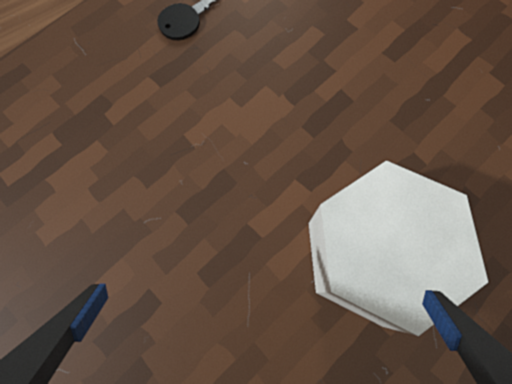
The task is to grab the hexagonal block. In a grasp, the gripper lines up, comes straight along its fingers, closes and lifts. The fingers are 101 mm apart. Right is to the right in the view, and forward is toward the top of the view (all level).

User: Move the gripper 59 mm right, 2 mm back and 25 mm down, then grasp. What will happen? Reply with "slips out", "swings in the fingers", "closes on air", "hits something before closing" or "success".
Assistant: closes on air

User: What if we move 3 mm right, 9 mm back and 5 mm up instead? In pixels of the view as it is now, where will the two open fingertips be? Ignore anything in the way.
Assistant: [105, 319] and [443, 327]

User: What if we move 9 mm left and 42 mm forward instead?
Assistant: [96, 168] and [379, 171]

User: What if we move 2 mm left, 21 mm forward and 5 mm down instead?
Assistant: [116, 228] and [402, 233]

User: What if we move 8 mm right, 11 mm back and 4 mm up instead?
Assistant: [125, 327] and [462, 335]

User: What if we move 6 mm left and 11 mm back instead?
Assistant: [85, 325] and [408, 332]

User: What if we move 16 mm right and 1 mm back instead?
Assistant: [155, 294] and [474, 301]
